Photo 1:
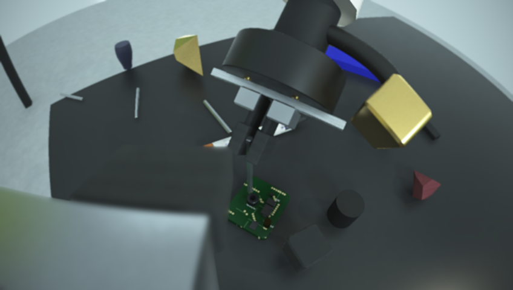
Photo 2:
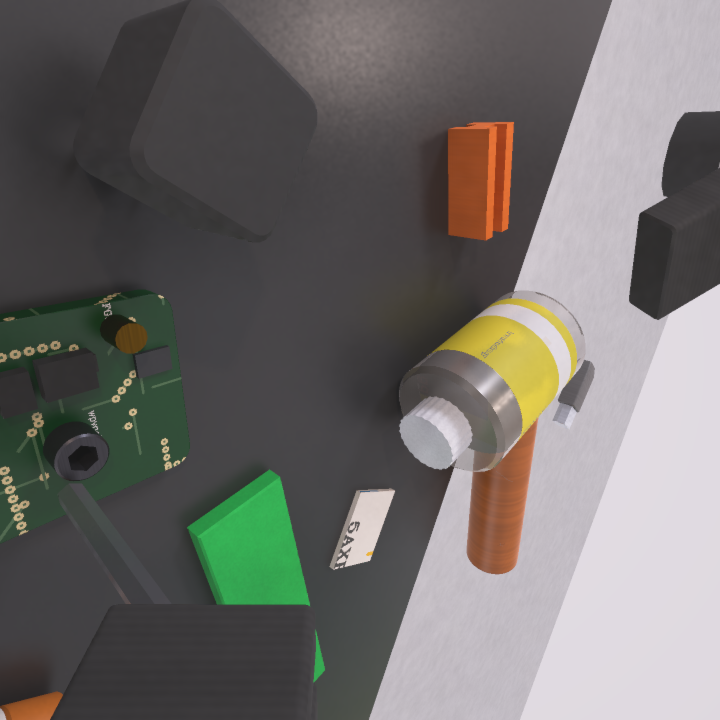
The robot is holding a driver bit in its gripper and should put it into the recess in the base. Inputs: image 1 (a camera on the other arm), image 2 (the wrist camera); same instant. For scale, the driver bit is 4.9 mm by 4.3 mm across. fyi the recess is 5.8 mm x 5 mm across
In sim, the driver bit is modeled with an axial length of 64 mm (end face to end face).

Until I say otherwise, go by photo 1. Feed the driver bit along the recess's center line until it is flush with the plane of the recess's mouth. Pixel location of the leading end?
(250, 191)

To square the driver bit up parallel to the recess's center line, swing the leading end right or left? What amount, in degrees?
left, 3.3°

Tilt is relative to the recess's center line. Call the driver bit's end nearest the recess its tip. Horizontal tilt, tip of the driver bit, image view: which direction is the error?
Right

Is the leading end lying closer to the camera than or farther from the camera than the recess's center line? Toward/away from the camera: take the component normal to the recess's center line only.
farther

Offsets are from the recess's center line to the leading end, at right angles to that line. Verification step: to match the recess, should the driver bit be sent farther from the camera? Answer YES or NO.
NO

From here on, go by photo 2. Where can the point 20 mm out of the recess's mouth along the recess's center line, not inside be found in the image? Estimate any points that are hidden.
(128, 507)

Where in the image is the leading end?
(70, 492)

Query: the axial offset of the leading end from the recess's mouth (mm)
1.7 mm

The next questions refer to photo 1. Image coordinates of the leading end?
(250, 190)

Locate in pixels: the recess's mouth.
(252, 197)

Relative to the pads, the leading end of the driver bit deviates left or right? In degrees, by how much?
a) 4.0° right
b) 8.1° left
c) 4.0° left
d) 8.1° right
a

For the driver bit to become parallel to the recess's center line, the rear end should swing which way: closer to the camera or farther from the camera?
closer

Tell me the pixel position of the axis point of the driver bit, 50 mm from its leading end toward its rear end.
(249, 152)

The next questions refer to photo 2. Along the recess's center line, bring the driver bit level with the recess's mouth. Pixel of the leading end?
(67, 488)

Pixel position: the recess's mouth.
(83, 458)

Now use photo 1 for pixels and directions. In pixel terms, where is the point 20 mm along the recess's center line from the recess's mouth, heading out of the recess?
(254, 185)
